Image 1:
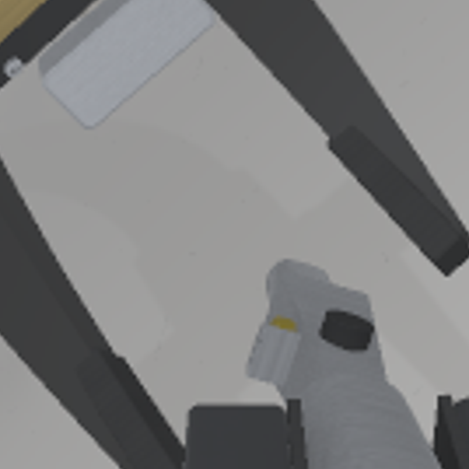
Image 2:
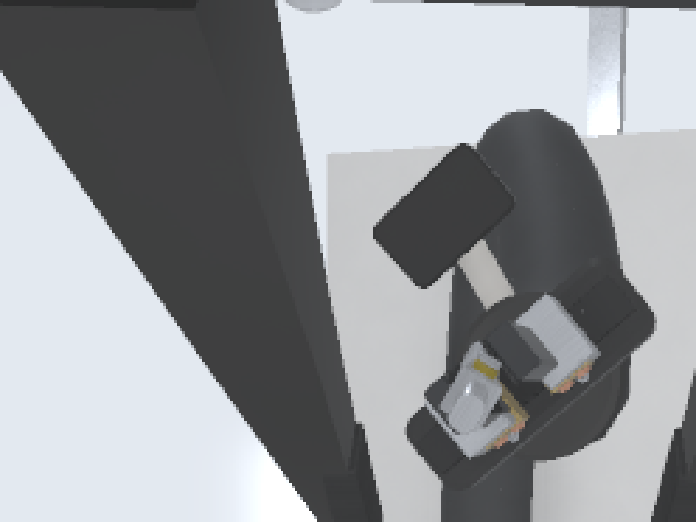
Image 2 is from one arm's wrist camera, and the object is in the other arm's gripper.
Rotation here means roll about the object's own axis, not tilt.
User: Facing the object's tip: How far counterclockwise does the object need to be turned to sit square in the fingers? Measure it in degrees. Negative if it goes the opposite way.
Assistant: -18
